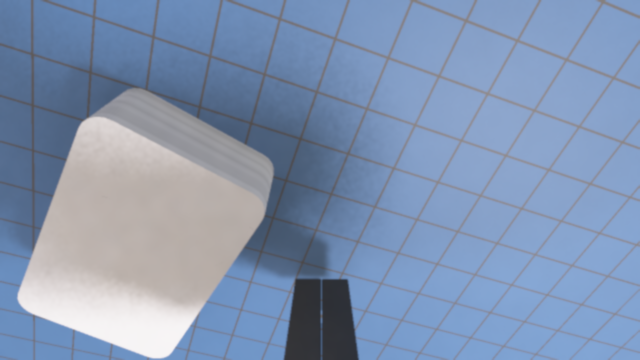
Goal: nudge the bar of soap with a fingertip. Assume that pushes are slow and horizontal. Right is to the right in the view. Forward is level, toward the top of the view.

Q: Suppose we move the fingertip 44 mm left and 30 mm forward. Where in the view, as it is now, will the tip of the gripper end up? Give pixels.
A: (184, 226)

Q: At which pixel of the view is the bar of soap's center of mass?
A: (147, 235)

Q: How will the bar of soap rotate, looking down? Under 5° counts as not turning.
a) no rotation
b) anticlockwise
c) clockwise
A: b

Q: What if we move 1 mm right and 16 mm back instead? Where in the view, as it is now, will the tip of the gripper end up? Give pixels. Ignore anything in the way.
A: (323, 328)
